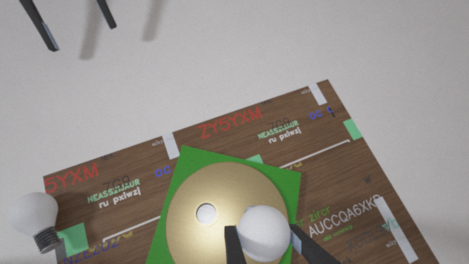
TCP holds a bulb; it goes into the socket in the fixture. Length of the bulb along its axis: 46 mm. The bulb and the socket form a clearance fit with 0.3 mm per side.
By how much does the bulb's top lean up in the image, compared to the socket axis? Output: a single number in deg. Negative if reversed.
-20
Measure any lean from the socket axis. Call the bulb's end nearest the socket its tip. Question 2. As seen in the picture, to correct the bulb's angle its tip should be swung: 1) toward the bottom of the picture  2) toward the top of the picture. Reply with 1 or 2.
1
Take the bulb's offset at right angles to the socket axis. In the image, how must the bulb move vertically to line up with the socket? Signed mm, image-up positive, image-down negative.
+1.2 mm
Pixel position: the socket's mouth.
[206, 213]
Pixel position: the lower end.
[253, 214]
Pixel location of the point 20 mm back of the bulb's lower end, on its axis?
[259, 225]
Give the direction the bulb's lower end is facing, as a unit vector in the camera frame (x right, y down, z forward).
[-0.11, 0.01, 0.99]
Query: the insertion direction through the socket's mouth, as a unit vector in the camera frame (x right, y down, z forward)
[-0.08, 0.35, 0.93]
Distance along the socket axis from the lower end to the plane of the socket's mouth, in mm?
Can't tell exactly from nearly end-on: roughly 0 to 12 mm. A look from the side would settle it.
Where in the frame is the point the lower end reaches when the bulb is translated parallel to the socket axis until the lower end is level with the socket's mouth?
[251, 215]
